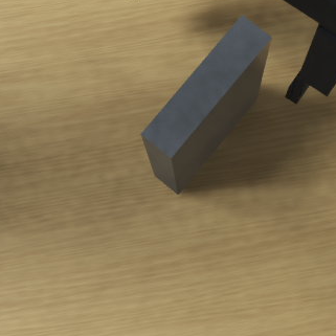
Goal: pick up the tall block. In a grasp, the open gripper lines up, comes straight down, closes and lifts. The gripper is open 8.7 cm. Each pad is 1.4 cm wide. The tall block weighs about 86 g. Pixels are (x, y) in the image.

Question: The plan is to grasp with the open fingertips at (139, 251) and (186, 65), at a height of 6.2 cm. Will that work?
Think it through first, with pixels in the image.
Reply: Way in: clear.
The fingers overlap it by 3.0 cm from their tips.
They meet a corner or a slope.
That's too steep for friction to hold.
Answer: No.
